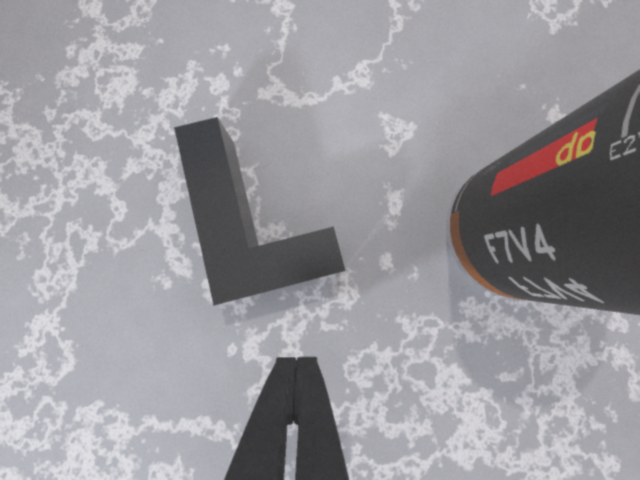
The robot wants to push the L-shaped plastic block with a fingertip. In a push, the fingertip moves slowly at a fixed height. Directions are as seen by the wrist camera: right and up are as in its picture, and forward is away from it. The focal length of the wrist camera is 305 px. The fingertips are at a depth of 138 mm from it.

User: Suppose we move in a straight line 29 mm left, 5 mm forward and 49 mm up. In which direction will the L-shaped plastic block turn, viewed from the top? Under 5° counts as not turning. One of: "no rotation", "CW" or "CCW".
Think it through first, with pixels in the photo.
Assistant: The push goes from (296, 361) to (234, 251).
In the photo, it goes mostly up.
The center of mass is at (248, 228). Projected to the push's height, it's at (244, 226).
The push's line passes left of the center of mass.
Pushing up, left of the center of mass, turns it clockwise.
Answer: CW
